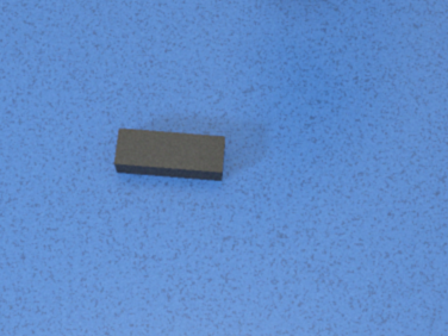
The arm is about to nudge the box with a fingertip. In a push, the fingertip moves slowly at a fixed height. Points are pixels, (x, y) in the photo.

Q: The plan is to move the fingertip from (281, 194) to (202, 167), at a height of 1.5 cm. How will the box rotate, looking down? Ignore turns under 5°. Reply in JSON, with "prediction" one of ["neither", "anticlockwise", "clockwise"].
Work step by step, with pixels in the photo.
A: In the photo, it goes mostly left.
The center of mass is at (170, 154).
The push's line passes through the center of mass.
Pushing left, through the center of mass, slides it with almost no turn.
Answer: {"prediction": "neither"}
